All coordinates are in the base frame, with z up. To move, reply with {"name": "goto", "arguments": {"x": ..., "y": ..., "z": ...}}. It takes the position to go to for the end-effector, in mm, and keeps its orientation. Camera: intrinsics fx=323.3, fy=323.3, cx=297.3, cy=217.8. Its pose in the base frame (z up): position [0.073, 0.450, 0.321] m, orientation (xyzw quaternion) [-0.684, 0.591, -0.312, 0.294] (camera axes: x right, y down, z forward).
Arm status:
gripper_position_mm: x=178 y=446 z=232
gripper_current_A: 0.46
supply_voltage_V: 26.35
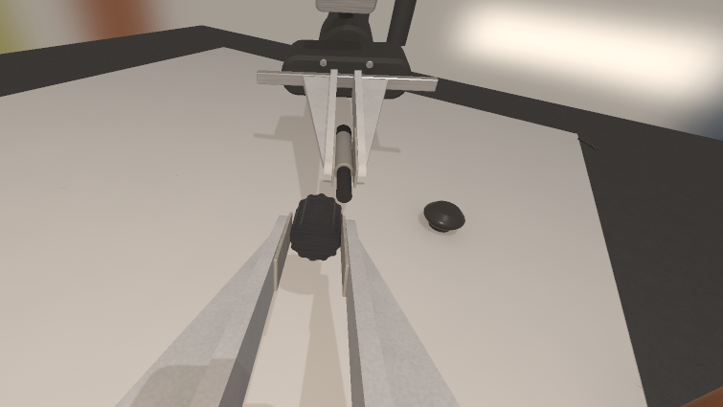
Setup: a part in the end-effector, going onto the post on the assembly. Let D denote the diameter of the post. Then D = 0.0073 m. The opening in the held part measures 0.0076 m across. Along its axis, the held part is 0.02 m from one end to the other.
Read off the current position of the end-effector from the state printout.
x=178 y=446 z=232
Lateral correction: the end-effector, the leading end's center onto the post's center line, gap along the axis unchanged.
{"name": "goto", "arguments": {"x": 178, "y": 436, "z": 238}}
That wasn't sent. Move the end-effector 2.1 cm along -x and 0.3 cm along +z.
{"name": "goto", "arguments": {"x": 157, "y": 446, "z": 235}}
